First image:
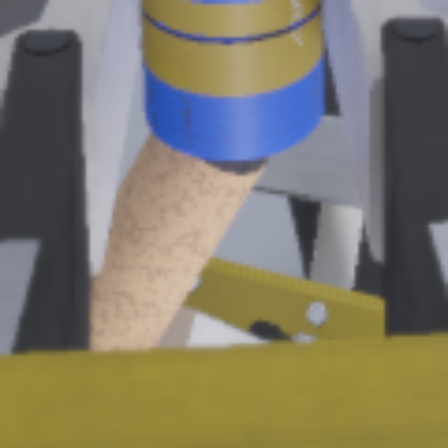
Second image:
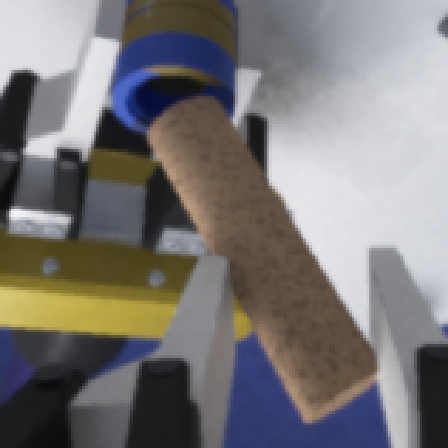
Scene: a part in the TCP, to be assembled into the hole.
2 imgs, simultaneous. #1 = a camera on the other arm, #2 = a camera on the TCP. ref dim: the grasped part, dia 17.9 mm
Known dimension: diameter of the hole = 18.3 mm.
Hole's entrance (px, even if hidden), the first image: x=234, y=103
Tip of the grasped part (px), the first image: x=218, y=129
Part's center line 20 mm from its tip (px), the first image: x=161, y=225
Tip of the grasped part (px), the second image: x=185, y=122
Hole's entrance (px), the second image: x=174, y=105
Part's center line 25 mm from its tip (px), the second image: x=237, y=211
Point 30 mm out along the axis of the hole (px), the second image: x=166, y=221
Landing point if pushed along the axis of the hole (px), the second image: x=186, y=106
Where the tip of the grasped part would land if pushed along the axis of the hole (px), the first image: x=217, y=103
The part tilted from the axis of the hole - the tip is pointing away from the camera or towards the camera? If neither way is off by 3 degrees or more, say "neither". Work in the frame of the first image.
Towards
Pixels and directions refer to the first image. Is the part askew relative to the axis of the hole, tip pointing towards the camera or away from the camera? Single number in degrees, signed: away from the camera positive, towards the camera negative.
-4
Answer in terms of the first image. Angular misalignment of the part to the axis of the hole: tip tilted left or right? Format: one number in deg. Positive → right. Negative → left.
28
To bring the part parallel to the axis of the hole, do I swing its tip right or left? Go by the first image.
Left
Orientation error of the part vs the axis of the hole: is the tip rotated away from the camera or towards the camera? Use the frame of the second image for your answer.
Towards
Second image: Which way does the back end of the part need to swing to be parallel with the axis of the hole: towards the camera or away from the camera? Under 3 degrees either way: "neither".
neither
